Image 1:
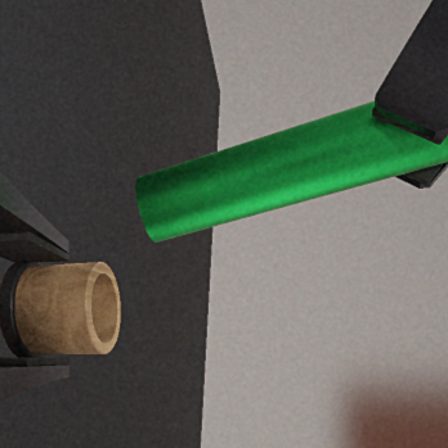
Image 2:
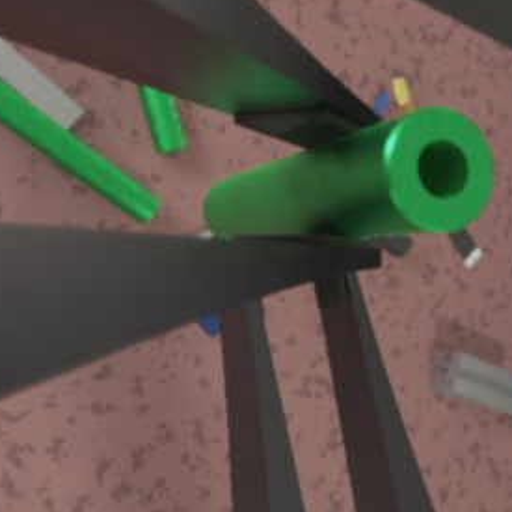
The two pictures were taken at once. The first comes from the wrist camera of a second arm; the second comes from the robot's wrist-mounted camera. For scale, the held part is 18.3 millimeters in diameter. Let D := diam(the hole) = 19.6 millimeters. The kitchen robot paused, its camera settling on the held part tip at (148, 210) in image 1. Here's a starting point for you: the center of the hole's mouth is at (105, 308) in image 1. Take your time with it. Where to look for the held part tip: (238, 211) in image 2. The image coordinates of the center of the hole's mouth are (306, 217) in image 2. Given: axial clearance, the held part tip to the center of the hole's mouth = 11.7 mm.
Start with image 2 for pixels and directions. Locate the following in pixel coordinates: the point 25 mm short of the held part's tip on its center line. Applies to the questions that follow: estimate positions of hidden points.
(265, 205)

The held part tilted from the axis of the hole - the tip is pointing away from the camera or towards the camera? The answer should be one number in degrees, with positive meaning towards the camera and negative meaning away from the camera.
-11

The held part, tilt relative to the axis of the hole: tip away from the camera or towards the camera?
away

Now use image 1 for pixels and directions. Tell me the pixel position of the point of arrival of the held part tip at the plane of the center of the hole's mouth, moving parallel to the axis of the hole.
(108, 213)

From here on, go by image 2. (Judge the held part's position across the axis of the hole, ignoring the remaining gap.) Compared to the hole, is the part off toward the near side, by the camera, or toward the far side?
Toward the near side, 26.9 mm.

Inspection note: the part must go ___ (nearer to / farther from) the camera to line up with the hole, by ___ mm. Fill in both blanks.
Farther from, 26.9 mm

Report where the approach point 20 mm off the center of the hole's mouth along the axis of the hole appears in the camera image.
(342, 210)

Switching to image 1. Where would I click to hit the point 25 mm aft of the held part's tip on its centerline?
(236, 183)

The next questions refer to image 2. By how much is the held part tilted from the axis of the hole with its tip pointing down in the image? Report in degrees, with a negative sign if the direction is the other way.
-1

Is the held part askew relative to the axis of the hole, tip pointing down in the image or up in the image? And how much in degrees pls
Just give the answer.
1° up

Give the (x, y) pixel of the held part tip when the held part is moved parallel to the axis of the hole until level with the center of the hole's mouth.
(219, 215)
